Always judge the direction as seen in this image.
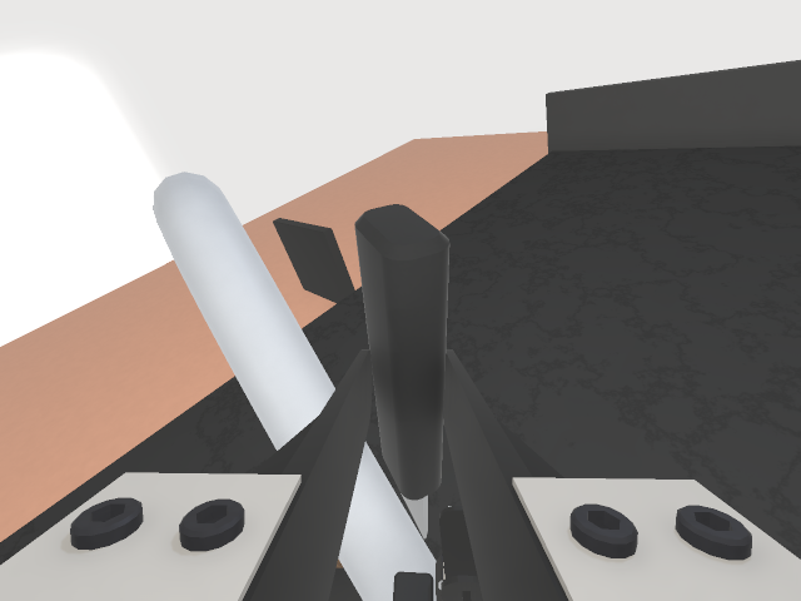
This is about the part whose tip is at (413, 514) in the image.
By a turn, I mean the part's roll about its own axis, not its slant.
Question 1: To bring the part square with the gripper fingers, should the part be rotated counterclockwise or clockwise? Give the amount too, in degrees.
clockwise, 27°
